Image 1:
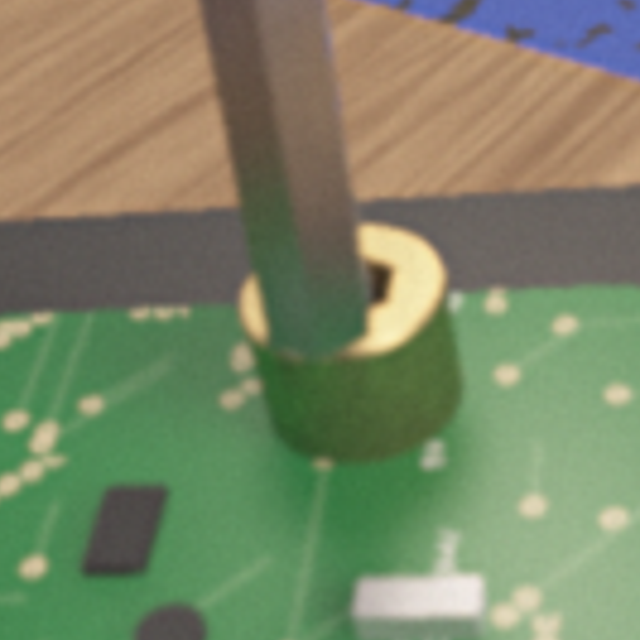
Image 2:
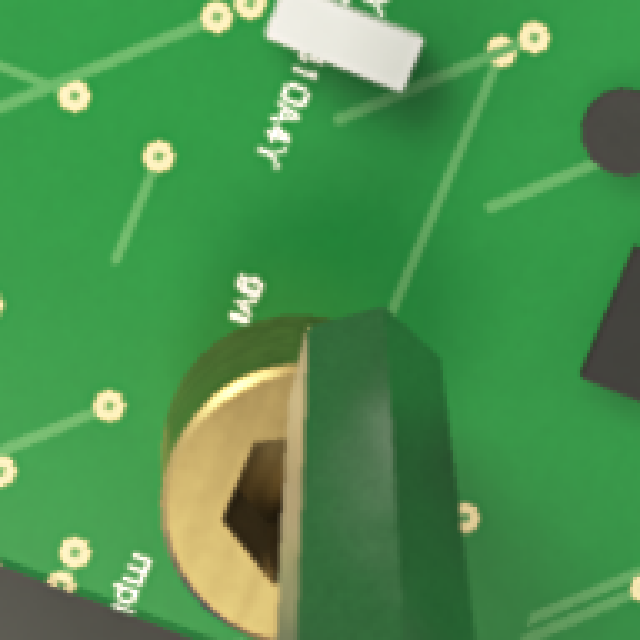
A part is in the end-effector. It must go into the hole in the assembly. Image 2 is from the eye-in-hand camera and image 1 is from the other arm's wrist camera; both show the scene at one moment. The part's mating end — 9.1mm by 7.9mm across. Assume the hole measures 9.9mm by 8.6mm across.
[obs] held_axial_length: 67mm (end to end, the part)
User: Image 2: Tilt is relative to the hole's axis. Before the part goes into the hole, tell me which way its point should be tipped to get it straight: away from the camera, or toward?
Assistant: Away
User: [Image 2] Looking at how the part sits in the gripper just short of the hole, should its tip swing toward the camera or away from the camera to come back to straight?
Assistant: Its tip should swing 3° away from the camera.
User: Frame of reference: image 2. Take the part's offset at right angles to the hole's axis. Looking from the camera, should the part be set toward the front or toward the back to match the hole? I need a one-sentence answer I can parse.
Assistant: It should be set toward the back.
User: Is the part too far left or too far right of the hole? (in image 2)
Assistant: right
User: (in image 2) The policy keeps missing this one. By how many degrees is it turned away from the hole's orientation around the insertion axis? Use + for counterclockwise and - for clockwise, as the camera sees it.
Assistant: 9°
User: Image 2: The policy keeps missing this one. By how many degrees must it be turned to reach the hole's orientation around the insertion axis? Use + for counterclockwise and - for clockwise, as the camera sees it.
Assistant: -9°
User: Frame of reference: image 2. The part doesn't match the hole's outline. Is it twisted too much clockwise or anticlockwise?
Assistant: anticlockwise
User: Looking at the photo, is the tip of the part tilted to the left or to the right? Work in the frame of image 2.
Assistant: To the right.
